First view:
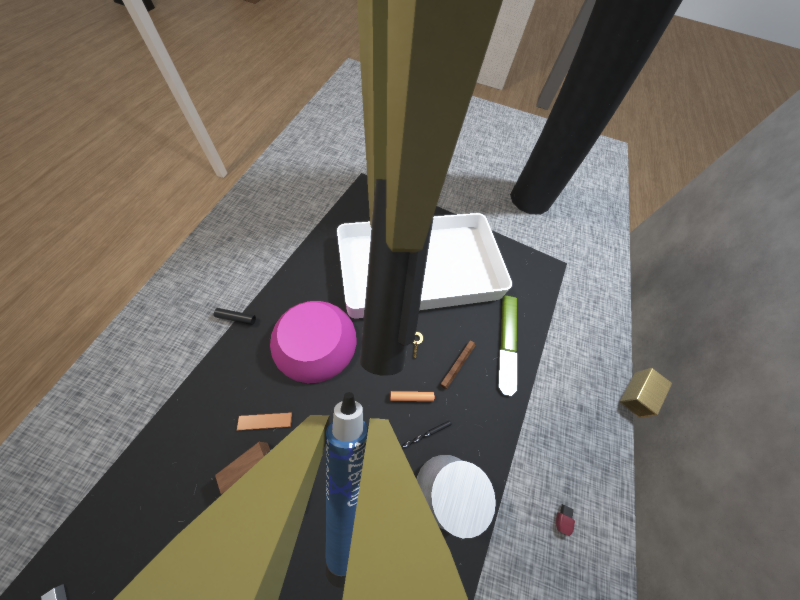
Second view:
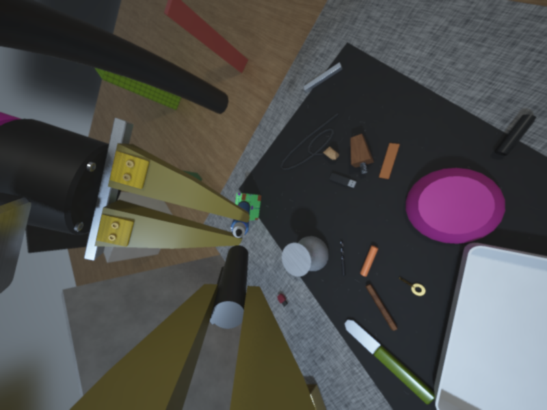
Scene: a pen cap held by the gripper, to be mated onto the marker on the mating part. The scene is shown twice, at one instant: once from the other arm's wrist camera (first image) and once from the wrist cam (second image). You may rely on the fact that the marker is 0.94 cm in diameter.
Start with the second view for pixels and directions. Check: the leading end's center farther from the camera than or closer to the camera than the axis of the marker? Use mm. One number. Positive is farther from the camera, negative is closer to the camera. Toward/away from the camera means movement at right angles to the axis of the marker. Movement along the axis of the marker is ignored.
9
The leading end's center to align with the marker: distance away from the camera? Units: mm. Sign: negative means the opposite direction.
-9
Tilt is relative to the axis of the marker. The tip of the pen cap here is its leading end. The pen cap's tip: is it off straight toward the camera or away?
Toward, by 2°.
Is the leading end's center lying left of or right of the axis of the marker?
Right
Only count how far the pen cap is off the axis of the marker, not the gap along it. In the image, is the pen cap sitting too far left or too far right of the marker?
Right
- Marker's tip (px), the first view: (348, 395)
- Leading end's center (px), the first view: (382, 363)
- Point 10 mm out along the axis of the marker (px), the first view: (349, 365)
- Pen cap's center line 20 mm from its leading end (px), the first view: (389, 299)
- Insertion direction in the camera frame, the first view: [-0.09, 0.94, 0.34]
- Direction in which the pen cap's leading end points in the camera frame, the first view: [-0.12, 0.93, 0.34]
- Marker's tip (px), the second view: (238, 234)
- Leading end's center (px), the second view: (238, 254)
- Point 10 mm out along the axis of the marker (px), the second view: (237, 240)
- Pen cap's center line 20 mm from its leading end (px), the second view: (235, 272)
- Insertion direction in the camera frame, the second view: [-0.09, -0.23, 0.97]
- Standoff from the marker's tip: 9 mm
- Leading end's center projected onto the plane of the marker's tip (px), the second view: (239, 248)
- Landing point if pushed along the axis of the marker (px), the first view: (380, 389)
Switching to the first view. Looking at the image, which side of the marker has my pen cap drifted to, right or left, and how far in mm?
Right, 9 mm
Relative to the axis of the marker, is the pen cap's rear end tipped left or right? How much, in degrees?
2° right
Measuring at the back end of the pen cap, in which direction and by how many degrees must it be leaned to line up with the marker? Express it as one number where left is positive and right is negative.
+2°
